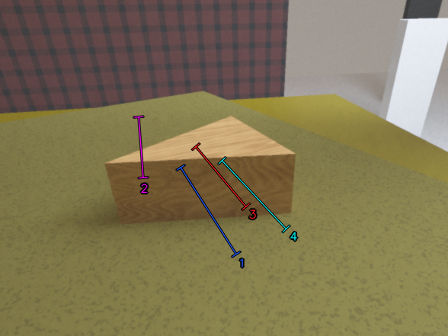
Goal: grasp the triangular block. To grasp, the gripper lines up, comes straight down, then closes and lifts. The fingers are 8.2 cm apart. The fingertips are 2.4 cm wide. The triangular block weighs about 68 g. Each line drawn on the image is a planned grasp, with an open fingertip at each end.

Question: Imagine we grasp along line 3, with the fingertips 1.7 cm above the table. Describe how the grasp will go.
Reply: It's held firmly, and lifts cleanly.
